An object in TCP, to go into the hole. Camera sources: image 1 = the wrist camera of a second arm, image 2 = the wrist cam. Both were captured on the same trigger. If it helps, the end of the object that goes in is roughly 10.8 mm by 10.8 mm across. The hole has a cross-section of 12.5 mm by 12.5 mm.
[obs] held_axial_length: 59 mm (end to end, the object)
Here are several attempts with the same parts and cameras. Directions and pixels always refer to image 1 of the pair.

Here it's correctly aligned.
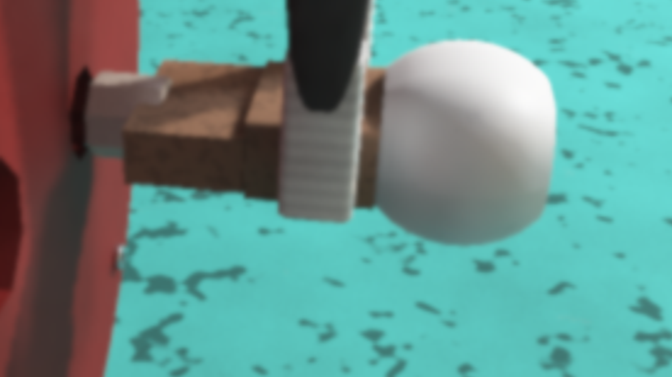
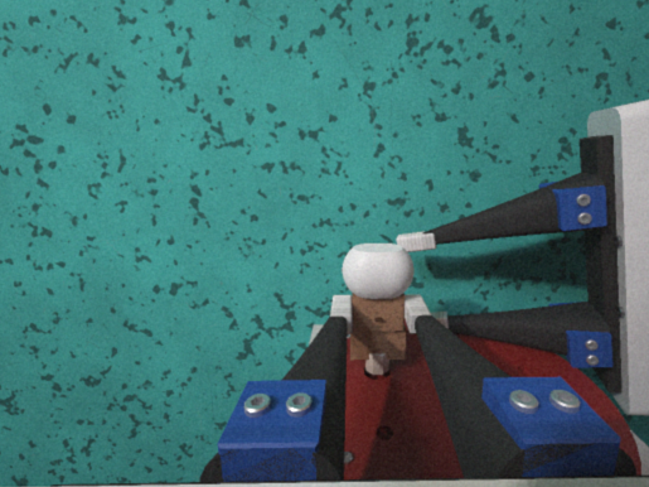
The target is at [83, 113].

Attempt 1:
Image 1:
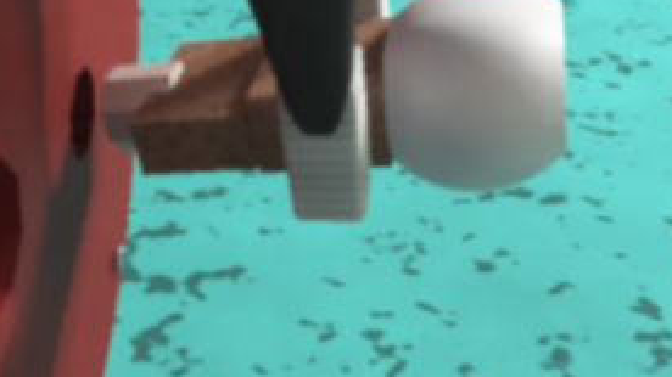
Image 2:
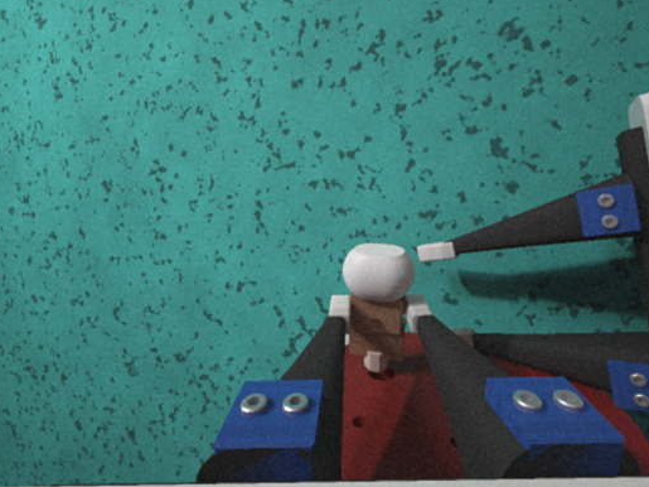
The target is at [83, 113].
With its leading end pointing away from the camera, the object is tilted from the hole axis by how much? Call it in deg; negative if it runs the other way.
8
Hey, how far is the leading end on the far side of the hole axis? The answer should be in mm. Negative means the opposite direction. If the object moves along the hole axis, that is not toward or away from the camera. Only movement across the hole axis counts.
2.5
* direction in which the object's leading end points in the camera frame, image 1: [-0.95, 0.04, 0.31]
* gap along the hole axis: 3.9 mm

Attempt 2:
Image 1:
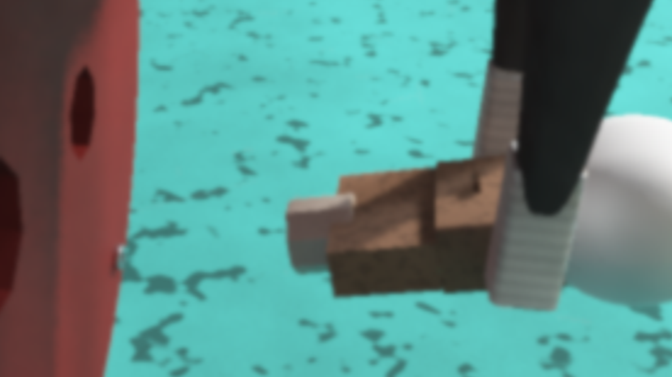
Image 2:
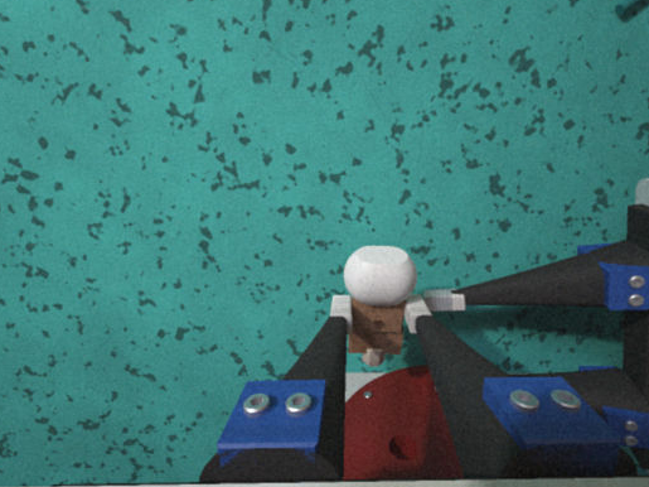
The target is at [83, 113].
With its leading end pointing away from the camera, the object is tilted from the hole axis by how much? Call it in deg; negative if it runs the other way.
6
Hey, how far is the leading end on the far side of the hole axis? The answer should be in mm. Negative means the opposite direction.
22.1
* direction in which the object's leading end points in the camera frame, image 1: [-0.96, 0.09, 0.26]
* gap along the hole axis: 28.6 mm

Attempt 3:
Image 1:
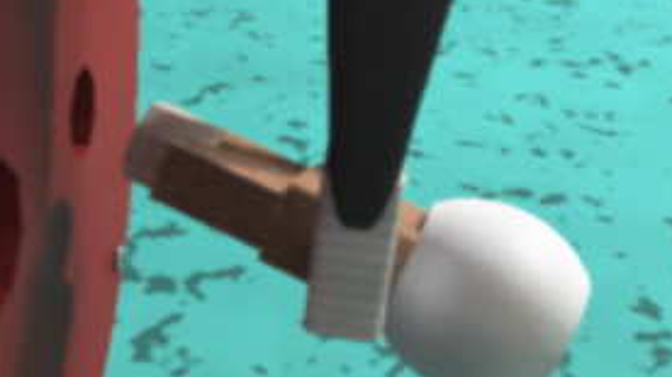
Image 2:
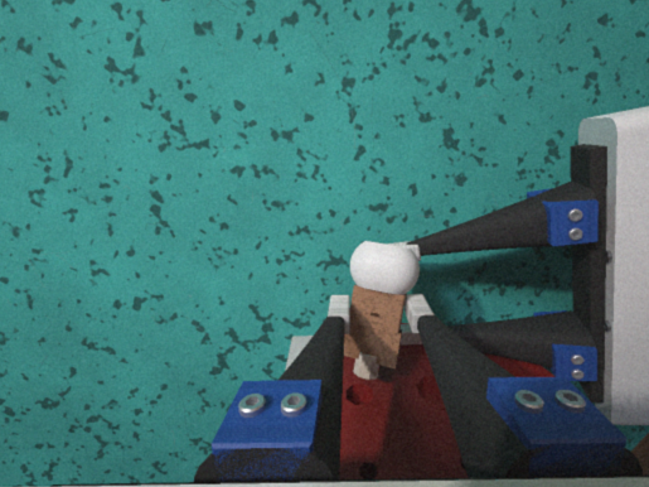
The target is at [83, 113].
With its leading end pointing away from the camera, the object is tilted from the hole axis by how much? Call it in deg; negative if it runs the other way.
4
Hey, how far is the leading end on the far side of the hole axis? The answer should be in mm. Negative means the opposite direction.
-2.0
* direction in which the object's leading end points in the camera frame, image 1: [-0.89, -0.42, 0.19]
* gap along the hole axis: 8.9 mm

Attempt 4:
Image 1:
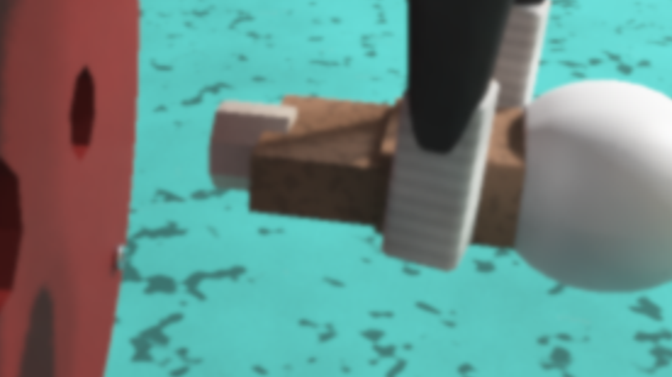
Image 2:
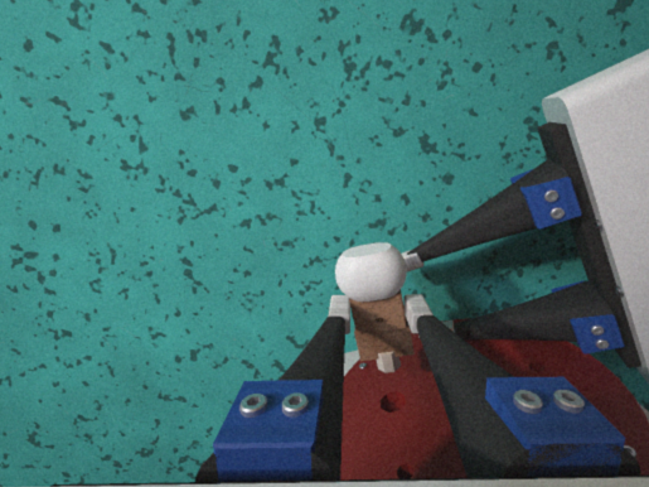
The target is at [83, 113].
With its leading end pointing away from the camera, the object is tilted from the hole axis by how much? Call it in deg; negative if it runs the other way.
3
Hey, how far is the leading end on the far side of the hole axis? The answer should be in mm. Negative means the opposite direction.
-2.3
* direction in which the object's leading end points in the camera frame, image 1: [-0.97, -0.12, 0.22]
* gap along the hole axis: 19.3 mm

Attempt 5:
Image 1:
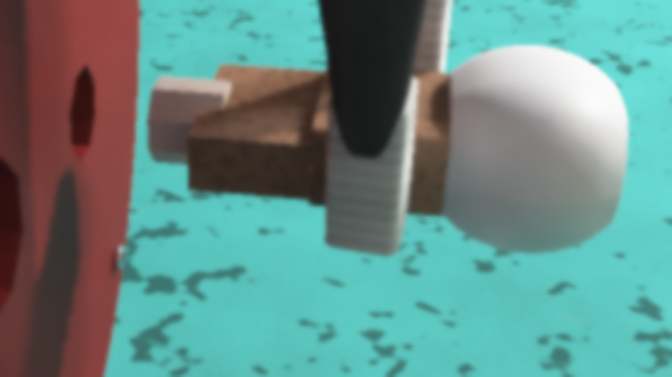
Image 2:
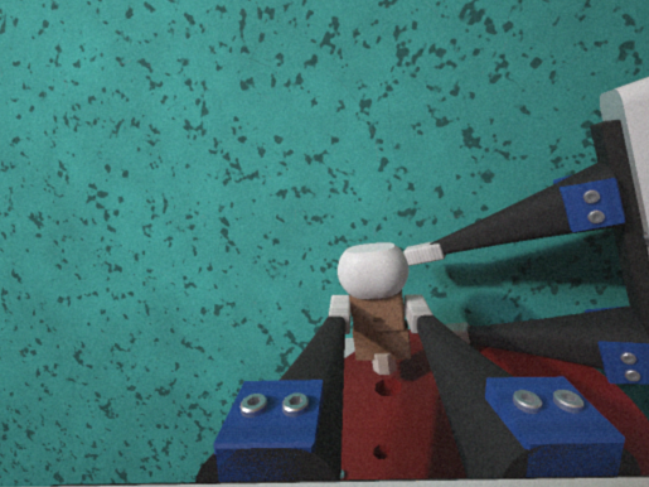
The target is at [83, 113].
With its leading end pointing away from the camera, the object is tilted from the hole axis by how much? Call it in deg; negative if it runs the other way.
0
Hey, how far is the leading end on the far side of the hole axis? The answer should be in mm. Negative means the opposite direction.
0.1
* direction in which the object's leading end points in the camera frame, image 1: [-0.98, -0.09, 0.17]
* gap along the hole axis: 10.1 mm
